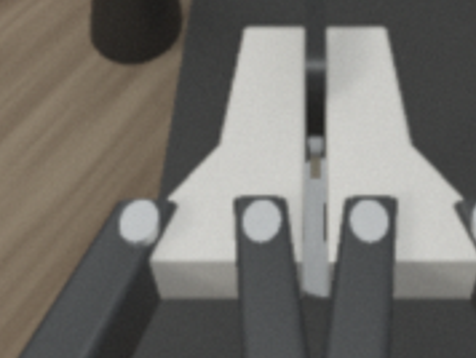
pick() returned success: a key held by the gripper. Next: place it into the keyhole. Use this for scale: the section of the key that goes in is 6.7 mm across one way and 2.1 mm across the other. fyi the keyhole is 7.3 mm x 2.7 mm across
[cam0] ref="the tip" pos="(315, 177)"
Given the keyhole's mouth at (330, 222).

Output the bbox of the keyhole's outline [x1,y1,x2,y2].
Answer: [323, 202, 337, 242]
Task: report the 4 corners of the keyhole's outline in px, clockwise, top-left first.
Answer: (323, 203), (336, 202), (337, 242), (324, 242)
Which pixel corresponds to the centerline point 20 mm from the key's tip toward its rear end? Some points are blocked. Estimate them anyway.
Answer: (315, 116)
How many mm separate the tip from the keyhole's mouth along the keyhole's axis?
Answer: 20 mm
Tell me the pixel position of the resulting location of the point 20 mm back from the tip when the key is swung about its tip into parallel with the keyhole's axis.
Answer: (315, 116)
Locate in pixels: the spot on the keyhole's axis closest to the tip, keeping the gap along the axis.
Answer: (331, 171)
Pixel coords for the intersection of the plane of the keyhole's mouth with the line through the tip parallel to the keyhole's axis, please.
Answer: (315, 228)
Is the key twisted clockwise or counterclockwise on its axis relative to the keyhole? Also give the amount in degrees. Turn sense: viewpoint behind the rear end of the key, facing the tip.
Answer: 0.6 degrees clockwise
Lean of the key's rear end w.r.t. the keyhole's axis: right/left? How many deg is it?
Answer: 0.0 degrees
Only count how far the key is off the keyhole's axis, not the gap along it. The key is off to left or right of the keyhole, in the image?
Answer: Left
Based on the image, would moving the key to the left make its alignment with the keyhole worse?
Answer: Yes
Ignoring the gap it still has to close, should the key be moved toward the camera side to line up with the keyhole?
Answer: No
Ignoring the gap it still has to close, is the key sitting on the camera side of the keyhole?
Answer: Yes
